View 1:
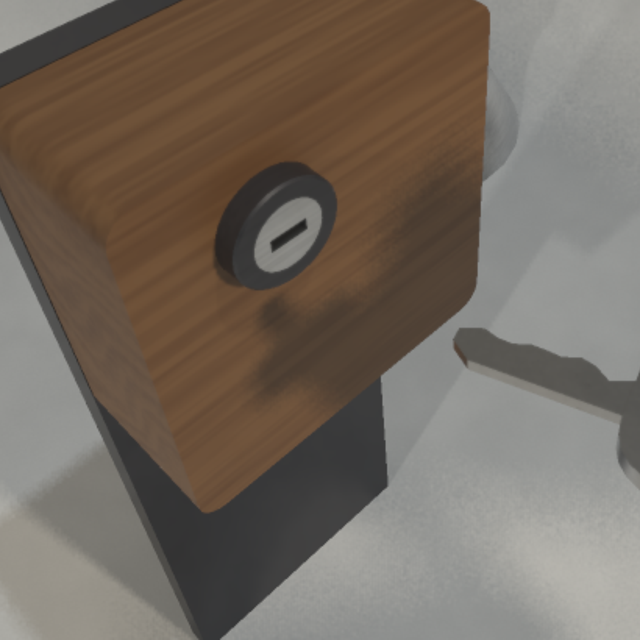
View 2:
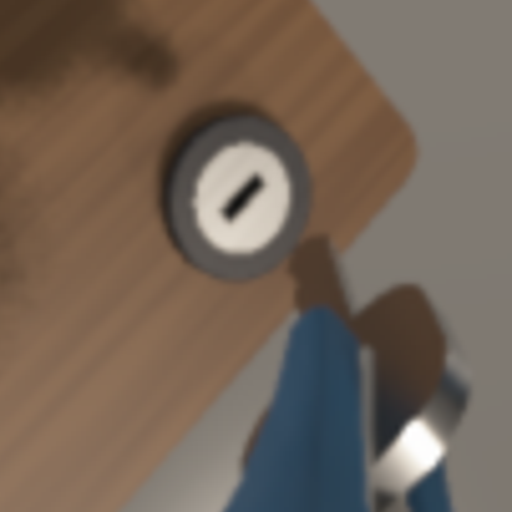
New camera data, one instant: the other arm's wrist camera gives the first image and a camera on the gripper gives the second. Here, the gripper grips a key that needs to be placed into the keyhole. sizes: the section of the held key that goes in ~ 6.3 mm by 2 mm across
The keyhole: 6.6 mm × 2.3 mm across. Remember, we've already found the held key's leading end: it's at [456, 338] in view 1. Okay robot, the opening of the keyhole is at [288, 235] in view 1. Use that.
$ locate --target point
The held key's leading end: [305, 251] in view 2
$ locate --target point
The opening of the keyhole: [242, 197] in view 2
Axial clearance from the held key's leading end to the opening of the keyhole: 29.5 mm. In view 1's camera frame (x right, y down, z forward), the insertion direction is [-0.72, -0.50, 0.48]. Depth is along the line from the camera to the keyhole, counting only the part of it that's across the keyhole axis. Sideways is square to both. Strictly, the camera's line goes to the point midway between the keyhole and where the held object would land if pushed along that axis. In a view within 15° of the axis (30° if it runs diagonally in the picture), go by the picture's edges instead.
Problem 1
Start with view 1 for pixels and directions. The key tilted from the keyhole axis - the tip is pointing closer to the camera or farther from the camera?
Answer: closer

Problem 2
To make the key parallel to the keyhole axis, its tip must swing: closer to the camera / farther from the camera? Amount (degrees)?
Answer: farther, 8°

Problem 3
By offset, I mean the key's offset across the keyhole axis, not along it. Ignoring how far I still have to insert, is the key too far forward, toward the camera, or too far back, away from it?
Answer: It's too far back.
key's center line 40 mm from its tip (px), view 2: [366, 466]
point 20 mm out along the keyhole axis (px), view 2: [296, 216]
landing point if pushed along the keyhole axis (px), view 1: [305, 223]
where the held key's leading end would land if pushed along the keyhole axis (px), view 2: [224, 217]
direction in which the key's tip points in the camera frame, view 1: [-0.91, -0.28, 0.32]
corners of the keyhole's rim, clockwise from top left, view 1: [269, 241], [305, 217], [307, 228], [271, 253]
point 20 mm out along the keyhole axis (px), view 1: [387, 312]

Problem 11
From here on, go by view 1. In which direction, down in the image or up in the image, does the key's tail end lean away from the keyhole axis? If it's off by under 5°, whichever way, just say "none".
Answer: up

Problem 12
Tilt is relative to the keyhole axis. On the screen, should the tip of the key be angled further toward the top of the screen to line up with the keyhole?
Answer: Yes
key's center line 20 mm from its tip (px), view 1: [606, 391]

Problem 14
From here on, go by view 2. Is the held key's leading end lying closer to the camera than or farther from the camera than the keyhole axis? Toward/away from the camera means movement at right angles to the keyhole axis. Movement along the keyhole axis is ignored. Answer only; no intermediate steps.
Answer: closer

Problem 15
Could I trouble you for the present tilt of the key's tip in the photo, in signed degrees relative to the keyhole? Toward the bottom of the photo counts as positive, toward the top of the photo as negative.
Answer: -17°

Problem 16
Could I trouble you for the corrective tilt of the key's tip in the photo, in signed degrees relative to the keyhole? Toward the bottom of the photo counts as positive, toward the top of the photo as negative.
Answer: +17°
